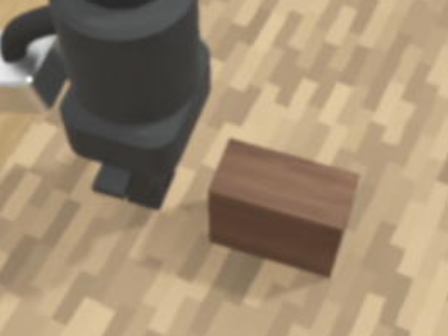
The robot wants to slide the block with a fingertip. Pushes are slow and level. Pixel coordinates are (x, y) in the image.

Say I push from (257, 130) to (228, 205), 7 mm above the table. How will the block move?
It slides, and turns counterclockwise by about 45° (seen from above).
